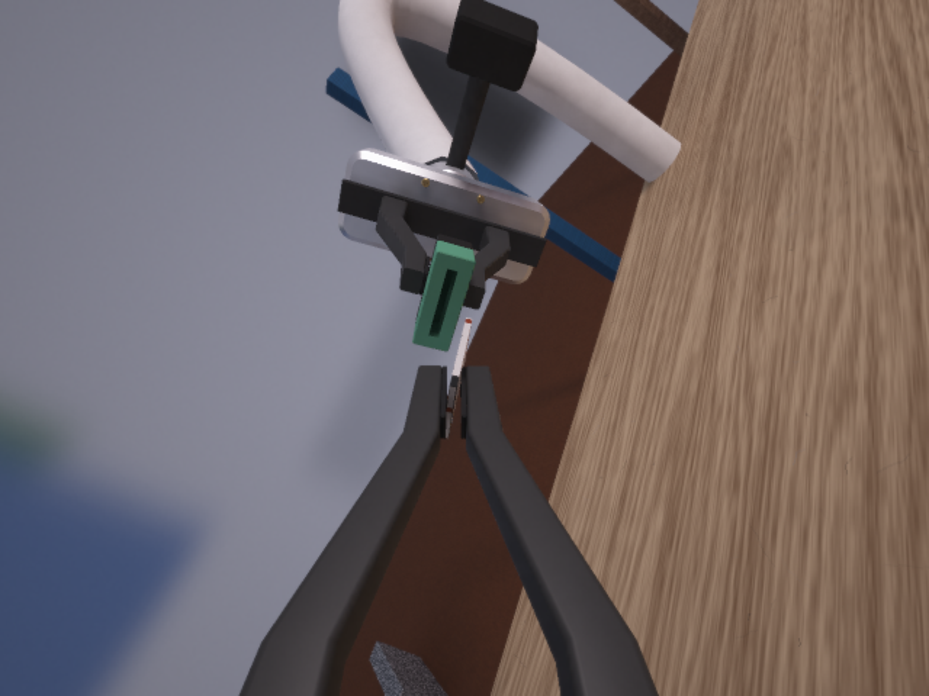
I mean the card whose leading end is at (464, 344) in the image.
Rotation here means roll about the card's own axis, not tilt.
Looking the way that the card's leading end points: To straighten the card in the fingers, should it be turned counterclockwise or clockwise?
counterclockwise
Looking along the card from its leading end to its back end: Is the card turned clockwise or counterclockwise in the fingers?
counterclockwise
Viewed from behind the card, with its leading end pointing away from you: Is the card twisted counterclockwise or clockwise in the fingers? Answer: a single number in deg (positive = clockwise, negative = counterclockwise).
+6
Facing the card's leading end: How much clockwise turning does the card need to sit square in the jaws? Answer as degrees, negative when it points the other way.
+6
